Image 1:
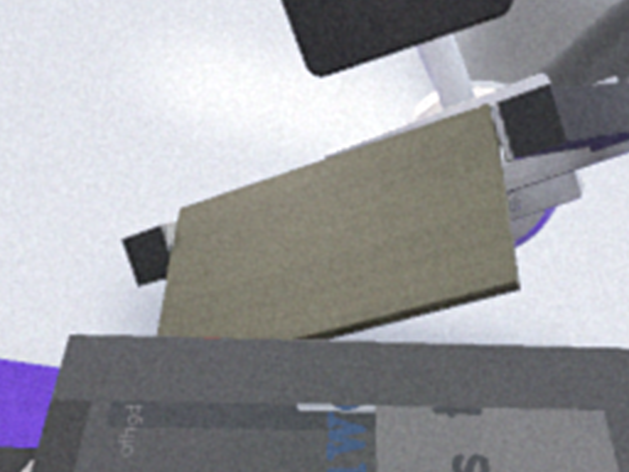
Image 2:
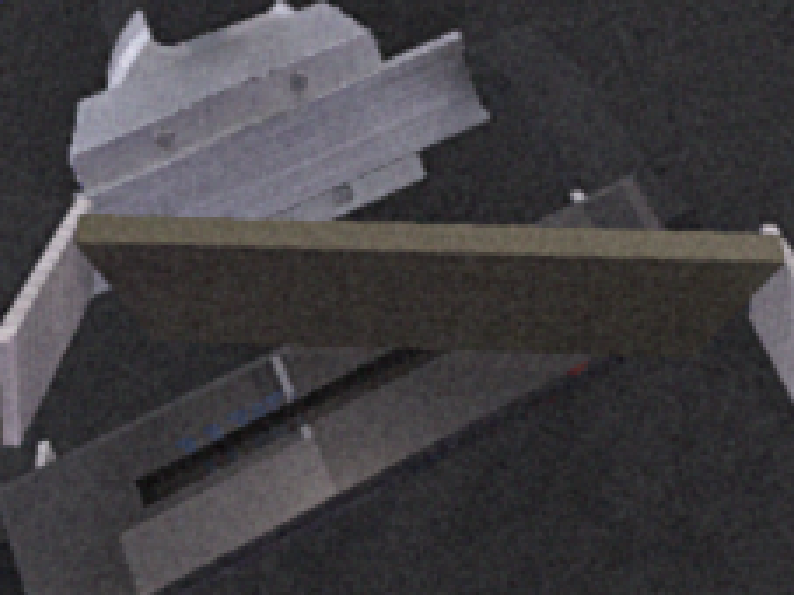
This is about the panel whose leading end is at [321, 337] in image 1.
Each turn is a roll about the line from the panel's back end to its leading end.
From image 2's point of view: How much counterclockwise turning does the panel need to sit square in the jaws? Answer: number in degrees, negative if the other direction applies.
+0.1

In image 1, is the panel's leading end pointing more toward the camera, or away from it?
toward
